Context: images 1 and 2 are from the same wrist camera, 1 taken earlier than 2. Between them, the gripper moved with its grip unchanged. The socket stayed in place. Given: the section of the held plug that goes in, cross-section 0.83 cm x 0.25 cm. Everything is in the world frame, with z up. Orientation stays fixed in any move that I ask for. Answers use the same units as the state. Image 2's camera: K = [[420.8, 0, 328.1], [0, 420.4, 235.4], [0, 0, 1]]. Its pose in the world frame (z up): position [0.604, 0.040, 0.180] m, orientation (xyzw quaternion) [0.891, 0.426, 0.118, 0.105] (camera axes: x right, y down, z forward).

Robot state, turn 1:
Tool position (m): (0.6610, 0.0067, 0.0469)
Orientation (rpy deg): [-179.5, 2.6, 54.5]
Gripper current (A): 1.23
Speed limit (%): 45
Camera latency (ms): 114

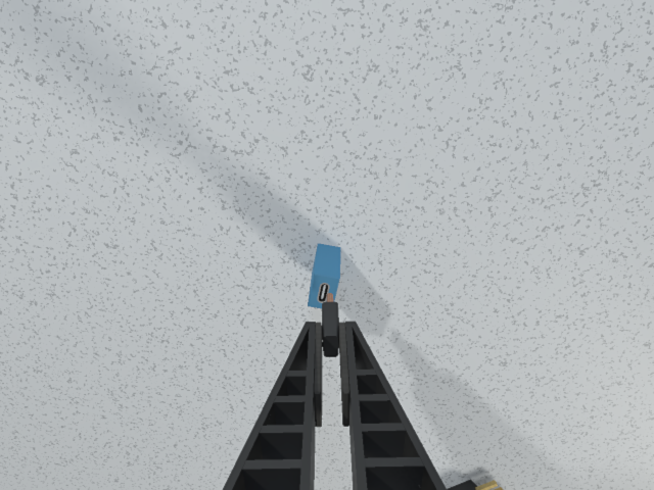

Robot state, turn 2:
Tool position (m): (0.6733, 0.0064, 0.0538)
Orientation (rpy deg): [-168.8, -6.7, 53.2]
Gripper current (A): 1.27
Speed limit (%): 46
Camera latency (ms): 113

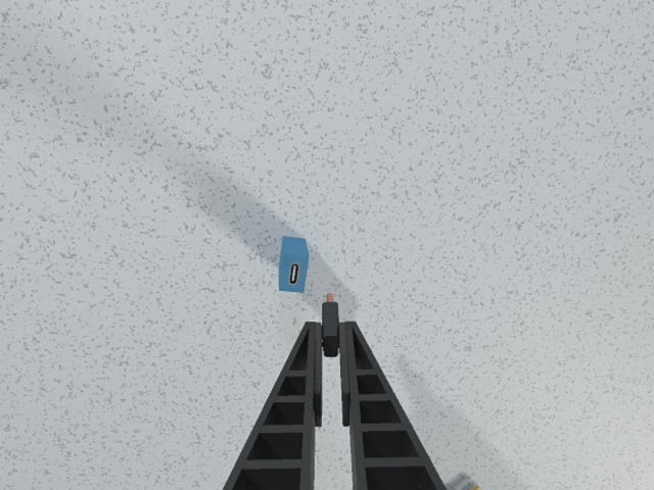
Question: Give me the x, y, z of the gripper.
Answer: (0.6733, 0.0064, 0.0538)

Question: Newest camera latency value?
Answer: 113 ms

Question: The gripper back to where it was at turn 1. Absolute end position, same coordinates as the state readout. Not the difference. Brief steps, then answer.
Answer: Now at (0.6733, 0.0064, 0.0538)
Move by (-0.0123, 0.0003, -0.0069)
x: 0.6733 - 0.0123 = 0.6610
y: 0.0064 + 0.0003 = 0.0067
z: 0.0538 - 0.0069 = 0.0469
So: (0.6610, 0.0067, 0.0469)

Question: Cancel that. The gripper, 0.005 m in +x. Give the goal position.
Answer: (0.6783, 0.0064, 0.0538)
